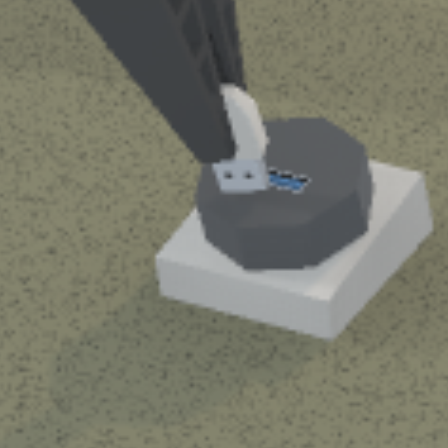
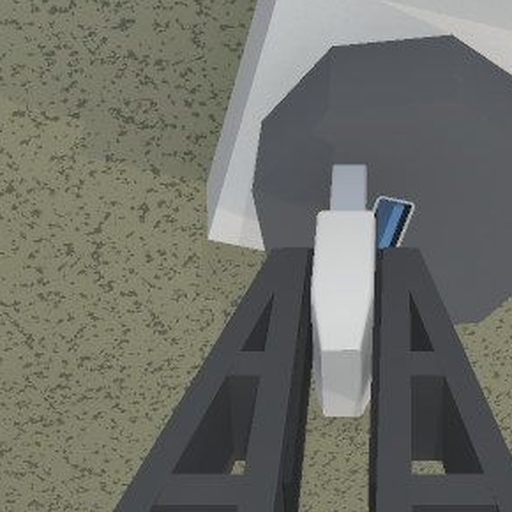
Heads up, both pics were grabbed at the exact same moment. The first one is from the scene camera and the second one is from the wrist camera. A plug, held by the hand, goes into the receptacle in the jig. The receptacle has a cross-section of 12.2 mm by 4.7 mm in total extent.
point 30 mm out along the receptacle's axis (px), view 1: (261, 91)
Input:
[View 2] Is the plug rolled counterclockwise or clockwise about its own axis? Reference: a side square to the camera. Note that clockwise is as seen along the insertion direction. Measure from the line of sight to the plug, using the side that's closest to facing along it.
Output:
counterclockwise
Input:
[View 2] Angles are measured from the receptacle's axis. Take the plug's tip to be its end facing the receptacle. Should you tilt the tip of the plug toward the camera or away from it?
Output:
toward
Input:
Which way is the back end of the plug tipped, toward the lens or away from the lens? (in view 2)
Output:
Toward the lens
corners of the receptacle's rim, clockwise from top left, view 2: (380, 197), (412, 204), (388, 265), (356, 259)
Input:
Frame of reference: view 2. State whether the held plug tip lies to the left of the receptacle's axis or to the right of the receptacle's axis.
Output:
left
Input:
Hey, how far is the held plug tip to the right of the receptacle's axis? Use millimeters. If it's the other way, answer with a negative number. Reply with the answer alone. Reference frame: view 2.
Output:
-5
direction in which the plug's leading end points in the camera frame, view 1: [0.10, 0.74, 0.66]
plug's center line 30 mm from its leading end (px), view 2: (342, 370)
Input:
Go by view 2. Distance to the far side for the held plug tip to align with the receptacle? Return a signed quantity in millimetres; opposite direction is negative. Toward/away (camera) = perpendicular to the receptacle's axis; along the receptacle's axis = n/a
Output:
+8
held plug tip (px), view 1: (246, 185)
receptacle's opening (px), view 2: (384, 232)
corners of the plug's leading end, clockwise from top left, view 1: (226, 180), (270, 179), (266, 191), (221, 192)
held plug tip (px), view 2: (350, 199)
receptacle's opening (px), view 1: (283, 180)
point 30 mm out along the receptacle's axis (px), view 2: (386, 413)
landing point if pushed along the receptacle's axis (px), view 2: (350, 189)
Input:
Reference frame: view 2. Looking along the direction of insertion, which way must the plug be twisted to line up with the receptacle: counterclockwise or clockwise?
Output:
clockwise
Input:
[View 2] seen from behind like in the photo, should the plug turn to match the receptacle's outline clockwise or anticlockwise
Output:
clockwise
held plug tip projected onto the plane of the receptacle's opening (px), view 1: (247, 191)
